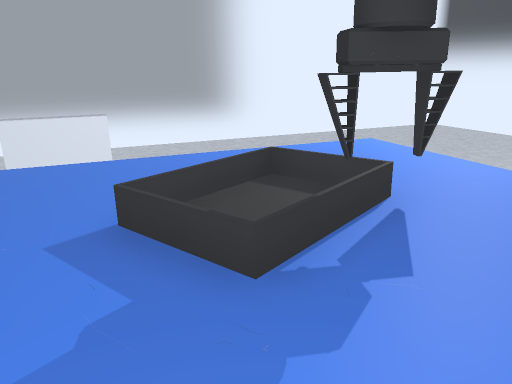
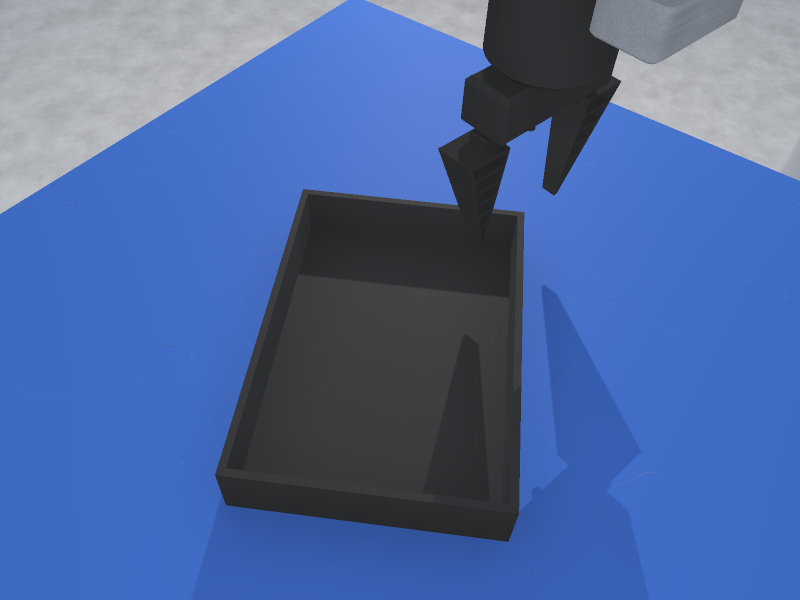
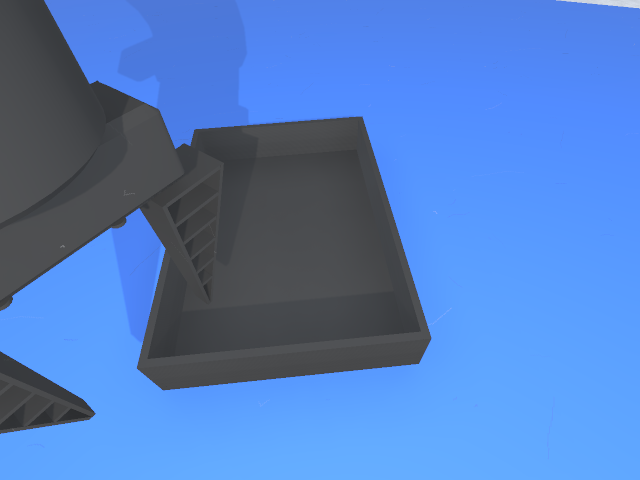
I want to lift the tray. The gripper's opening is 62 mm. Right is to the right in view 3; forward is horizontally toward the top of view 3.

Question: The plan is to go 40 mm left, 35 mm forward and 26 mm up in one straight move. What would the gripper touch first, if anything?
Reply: Nothing
